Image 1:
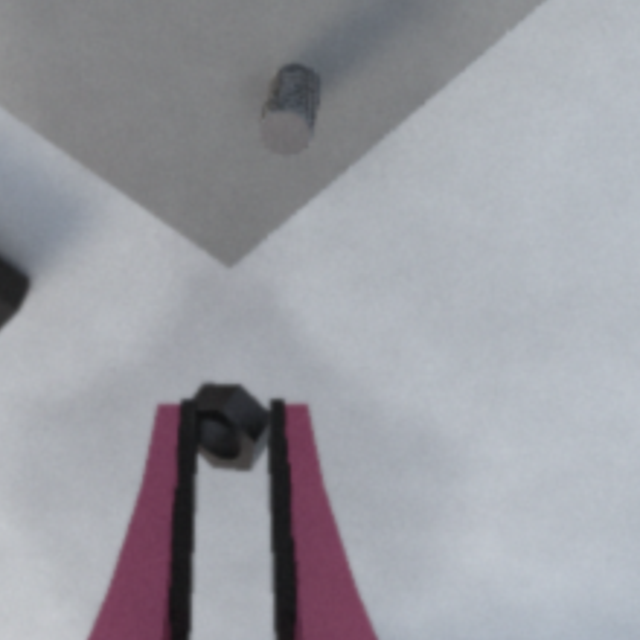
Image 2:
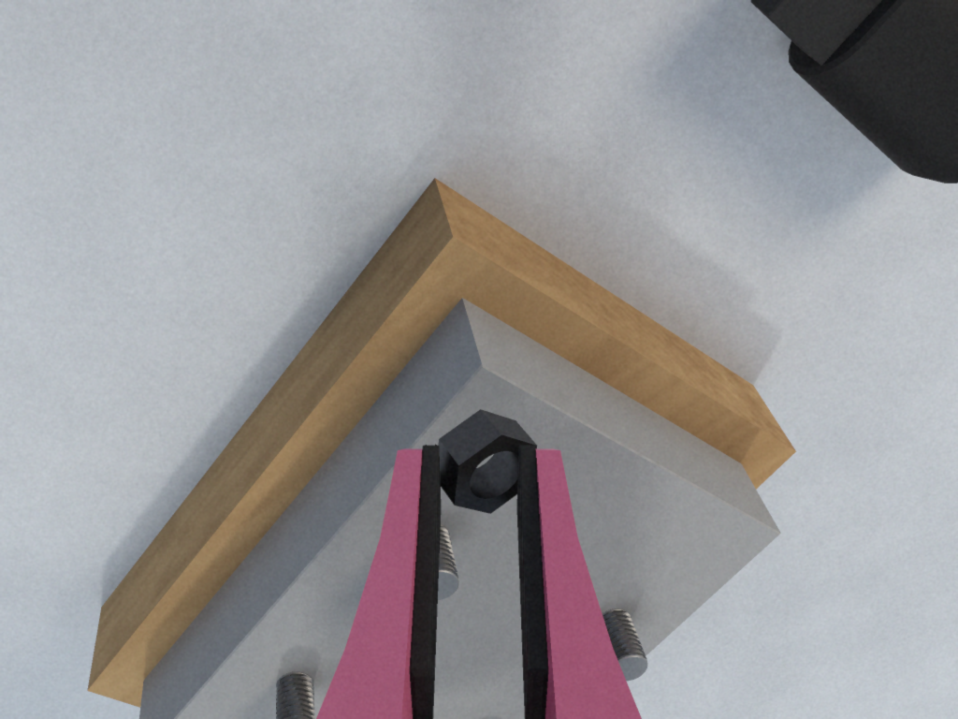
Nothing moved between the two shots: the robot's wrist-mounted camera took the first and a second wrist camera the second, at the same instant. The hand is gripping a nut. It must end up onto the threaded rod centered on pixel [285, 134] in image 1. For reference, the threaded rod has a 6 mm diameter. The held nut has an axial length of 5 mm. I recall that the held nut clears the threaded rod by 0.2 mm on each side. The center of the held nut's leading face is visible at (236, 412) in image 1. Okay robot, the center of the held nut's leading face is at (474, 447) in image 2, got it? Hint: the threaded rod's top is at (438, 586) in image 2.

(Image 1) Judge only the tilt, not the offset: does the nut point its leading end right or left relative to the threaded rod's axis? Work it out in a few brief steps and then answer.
Leading end at (236, 412)
10 mm back along its center line: (197, 469)
If it were straight, that would be at (223, 478)
The difference has a component of 27.3 px left
At about 8.69 px/mm, that's 27.3 / 8.69 = 3.1 mm
Its rear end leans asin(3.1 / 10) = 18° that way, so its leading end points right
Answer: right
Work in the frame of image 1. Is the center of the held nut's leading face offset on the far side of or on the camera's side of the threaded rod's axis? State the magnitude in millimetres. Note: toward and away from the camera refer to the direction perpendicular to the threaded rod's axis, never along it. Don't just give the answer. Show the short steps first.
Image 1: leading end at (236, 412), threaded rod at (285, 134)
Image 2: leading end at (474, 447), threaded rod at (438, 586)
Let g be the gap along the axis, d the offset away from image 1's camera, and s the offset to the right in image 1
s ≈ 1.3 mm
In image 1 it looks 33.8 mm out along the axis: 0.57 g + 0.82 d - 0.01 s = 33.8
In image 2 it looks -14.1 mm out along the axis: 0.73 g - 0.67 d - 0.17 s = -14.1
Solving: g = 11.5 mm, d = 33.2 mm
Answer: far side, 33.2 mm
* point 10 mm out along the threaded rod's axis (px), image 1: (272, 190)
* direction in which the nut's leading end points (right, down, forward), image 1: [0.46, -0.60, 0.65]
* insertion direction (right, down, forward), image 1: [0.16, -0.69, 0.70]
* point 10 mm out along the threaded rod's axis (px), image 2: (448, 642)
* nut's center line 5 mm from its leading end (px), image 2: (495, 474)
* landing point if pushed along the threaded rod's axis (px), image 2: (459, 389)
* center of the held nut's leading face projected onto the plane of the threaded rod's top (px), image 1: (250, 345)
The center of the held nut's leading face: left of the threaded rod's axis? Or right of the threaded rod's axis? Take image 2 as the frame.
right
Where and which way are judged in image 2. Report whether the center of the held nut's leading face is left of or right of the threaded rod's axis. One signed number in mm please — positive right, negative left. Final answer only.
7.9
